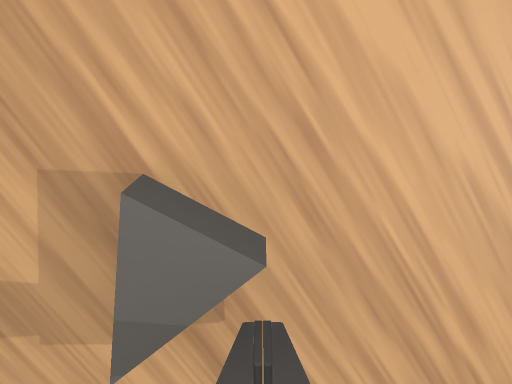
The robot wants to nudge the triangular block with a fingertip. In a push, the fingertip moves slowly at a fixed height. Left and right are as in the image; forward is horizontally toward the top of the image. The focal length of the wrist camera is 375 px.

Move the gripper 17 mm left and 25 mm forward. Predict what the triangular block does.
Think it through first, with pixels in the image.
The push goes from (262, 331) to (192, 243).
In the image, it goes mostly up.
The center of mass is at (171, 271).
The push's line passes right of the center of mass.
Pushing up, right of the center of mass, turns it counterclockwise.
Answer: It slides, and turns counterclockwise by about 45° (seen from above).
